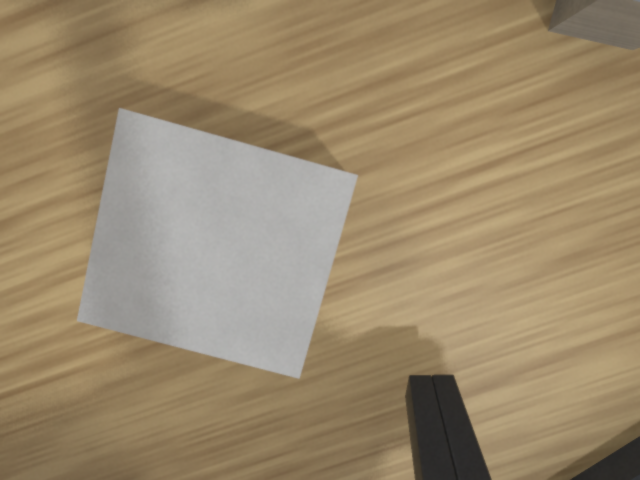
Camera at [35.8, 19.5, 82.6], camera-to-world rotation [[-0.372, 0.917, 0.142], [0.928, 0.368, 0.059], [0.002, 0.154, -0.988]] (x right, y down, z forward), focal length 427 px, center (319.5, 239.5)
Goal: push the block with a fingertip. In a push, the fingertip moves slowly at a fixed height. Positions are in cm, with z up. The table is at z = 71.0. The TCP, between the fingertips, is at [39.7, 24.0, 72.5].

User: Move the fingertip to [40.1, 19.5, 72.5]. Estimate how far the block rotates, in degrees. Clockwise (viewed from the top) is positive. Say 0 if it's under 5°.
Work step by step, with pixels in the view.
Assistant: The push goes from [428, 386] to [257, 337].
In the view, it goes mostly left.
The center of mass is at [228, 239].
The push's line passes below the center of mass.
Pushing left, below the center of mass, turns it clockwise.
Answer: 21

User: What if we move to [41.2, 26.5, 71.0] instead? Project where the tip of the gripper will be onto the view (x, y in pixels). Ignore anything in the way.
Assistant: [472, 435]

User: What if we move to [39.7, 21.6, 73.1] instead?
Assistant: [340, 362]

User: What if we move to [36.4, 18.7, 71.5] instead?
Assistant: [282, 184]

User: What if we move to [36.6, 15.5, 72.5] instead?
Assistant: [148, 144]

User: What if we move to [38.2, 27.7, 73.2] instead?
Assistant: [606, 400]
